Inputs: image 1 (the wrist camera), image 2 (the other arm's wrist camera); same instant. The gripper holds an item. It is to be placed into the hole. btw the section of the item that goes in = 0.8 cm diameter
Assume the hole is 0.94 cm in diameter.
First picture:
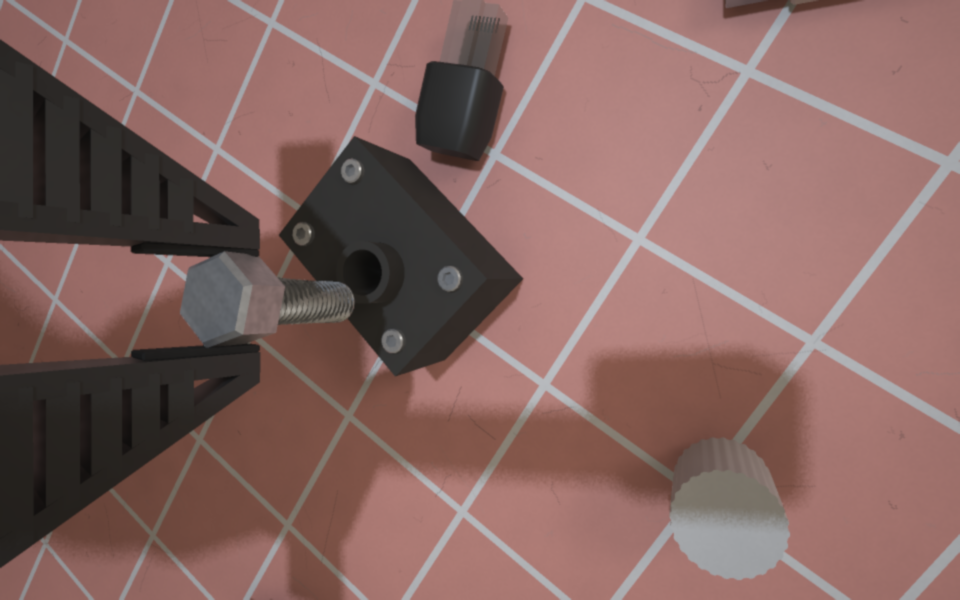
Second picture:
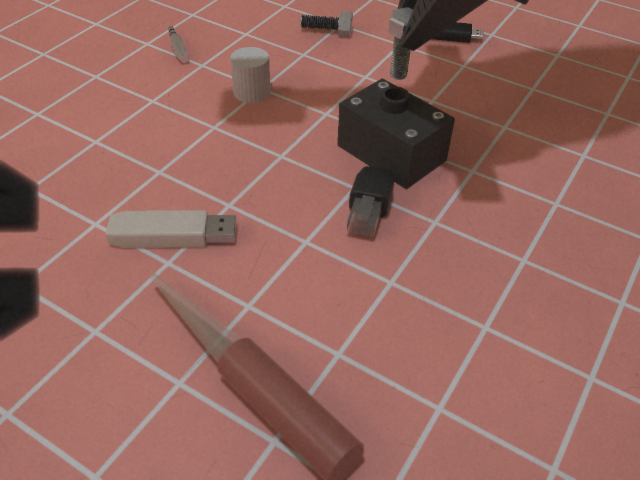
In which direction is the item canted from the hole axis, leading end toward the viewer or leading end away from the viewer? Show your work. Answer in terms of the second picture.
If it were straight, the item would be seen about 57° from end-on
It's seen about 54° from end-on
Its tail end leans 57 - 54 = 3° toward the viewer, so its leading end points away from the viewer
=> Away

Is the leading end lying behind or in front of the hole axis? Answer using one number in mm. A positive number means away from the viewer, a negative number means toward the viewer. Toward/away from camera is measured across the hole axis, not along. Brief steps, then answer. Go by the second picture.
The second picture: leading end at (398, 75), hole at (395, 94)
The first picture: leading end at (338, 302), hole at (362, 272)
Let g be the gap along the axis, d the offset away from the second picture's camera, and s the offset to the right in the second picture
s ≈ 0.4 mm
In the second picture it looks 8.5 mm out along the axis: 0.83 g + 0.56 d = 8.5
In the first picture it looks 5.9 mm across the axis (down is positive): 0.99 d - 0.12 s = 5.9
Solving: g = 6.2 mm, d = 6.0 mm
=> +6.0
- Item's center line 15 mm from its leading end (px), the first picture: (284, 301)
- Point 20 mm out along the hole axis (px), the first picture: (294, 271)
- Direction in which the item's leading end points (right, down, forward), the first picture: [0.36, 0.03, 0.93]
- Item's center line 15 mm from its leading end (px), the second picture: (402, 46)
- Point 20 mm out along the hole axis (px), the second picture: (399, 54)
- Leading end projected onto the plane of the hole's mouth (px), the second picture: (397, 86)
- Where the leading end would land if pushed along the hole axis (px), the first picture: (356, 301)
